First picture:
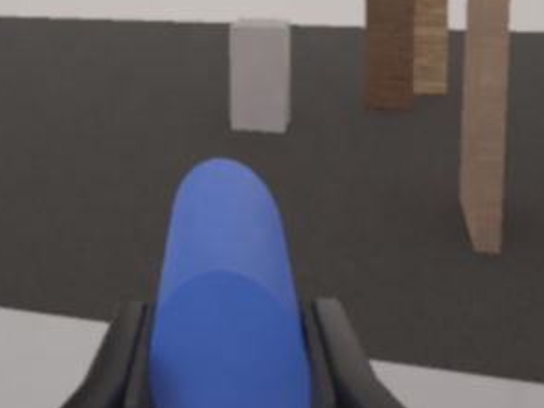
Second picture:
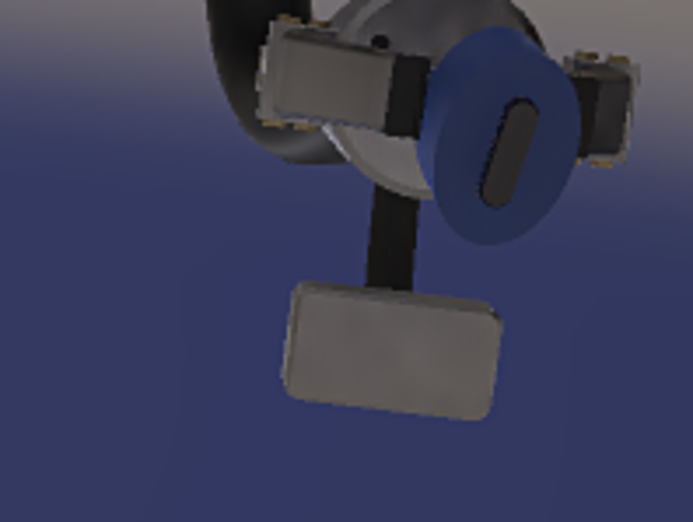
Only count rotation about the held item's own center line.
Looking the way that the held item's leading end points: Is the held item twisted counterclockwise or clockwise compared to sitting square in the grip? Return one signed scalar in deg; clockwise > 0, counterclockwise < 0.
-9
